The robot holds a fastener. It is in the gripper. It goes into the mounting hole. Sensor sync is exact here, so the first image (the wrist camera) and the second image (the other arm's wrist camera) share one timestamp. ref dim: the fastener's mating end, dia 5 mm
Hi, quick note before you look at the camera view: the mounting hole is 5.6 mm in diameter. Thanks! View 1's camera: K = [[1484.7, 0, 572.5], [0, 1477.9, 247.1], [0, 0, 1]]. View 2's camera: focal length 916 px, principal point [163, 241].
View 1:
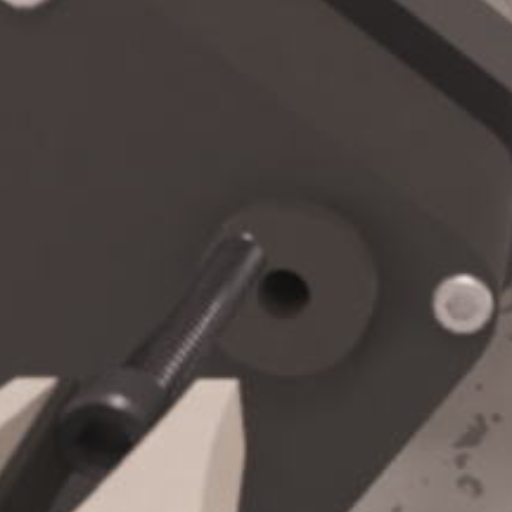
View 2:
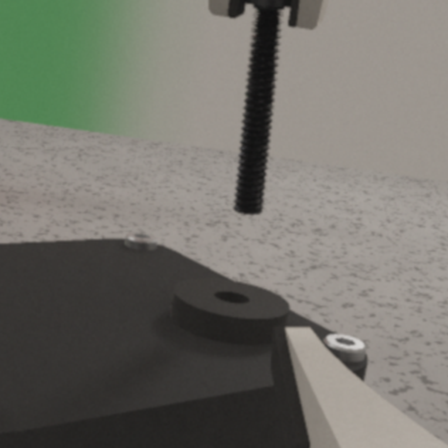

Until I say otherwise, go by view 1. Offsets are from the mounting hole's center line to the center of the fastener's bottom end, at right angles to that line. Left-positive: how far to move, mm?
-1 mm
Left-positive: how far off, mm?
1 mm
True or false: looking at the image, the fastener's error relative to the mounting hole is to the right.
False
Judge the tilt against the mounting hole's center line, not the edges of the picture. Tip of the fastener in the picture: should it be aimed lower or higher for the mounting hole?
lower
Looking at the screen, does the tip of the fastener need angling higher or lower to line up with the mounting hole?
Lower
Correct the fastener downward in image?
Yes
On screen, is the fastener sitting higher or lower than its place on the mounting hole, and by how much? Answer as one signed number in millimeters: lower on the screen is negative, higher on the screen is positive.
+8 mm
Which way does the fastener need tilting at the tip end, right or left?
Left
